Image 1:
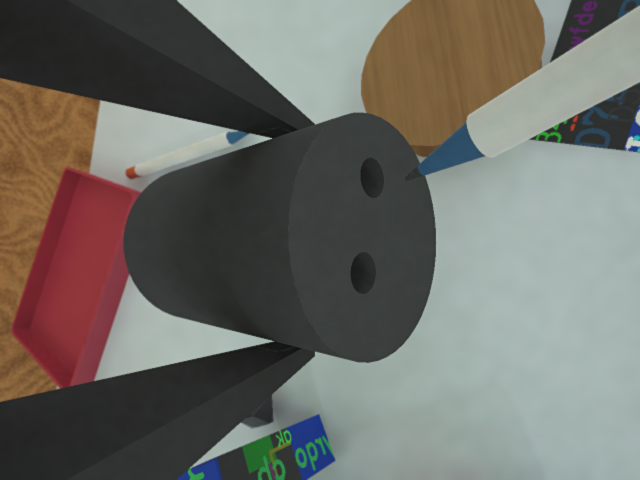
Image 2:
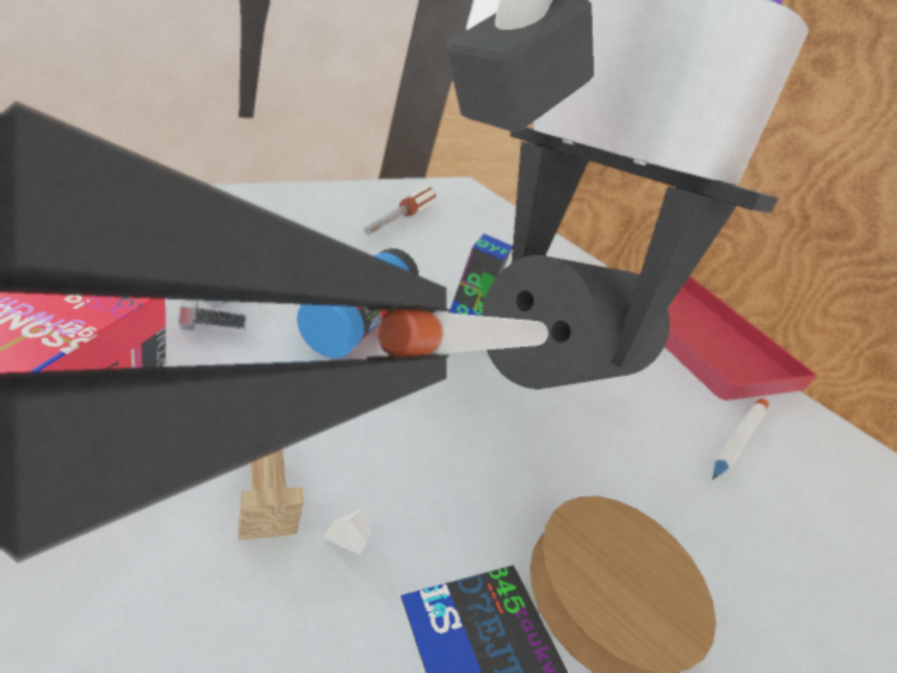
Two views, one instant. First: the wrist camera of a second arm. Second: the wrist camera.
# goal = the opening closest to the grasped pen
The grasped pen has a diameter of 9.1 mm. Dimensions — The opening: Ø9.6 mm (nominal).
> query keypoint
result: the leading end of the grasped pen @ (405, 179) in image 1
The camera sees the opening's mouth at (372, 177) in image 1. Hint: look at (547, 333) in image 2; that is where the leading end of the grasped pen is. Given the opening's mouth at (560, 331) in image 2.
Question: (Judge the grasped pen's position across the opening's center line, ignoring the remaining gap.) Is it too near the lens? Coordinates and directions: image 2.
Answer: No
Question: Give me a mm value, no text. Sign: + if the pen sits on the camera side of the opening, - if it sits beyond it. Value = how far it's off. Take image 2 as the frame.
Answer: -2
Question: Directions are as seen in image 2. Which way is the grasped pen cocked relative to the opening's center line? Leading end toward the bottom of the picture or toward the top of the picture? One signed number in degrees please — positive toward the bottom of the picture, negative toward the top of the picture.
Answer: 0
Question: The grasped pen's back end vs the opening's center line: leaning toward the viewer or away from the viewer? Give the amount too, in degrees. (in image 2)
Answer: 19° toward
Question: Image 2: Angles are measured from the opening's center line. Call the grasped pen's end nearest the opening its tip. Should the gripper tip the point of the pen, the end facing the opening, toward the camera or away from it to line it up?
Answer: Toward the camera
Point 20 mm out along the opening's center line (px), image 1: (454, 164)
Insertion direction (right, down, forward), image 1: [-0.73, 0.02, 0.69]
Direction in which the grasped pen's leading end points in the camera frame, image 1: [-0.58, 0.31, 0.76]
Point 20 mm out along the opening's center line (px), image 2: (534, 332)
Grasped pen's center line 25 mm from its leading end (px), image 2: (531, 333)
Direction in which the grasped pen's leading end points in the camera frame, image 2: [0.40, -0.01, 0.92]
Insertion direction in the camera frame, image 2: [0.67, -0.01, 0.74]
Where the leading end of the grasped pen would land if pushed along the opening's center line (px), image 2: (557, 333)
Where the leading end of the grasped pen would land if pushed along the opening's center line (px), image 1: (375, 183)
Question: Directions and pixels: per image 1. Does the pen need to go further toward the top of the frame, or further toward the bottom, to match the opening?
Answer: Further toward the top
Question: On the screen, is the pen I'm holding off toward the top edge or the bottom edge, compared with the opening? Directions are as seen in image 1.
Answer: bottom
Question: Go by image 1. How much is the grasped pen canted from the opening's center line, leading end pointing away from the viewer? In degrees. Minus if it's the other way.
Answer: 5
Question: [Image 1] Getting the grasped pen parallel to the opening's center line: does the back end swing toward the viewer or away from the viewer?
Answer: Away
